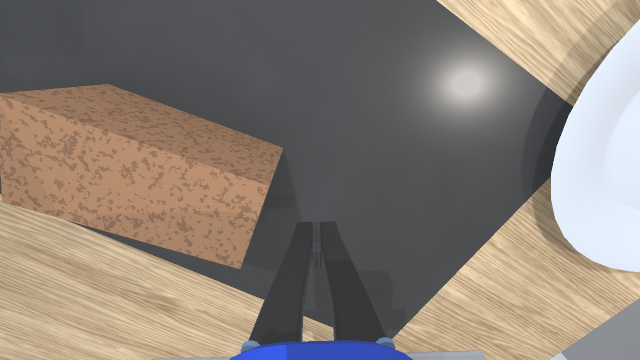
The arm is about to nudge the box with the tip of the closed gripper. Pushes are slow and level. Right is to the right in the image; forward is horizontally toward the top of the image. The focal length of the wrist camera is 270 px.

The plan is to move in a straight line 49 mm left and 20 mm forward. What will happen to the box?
It slides along with almost no turn.
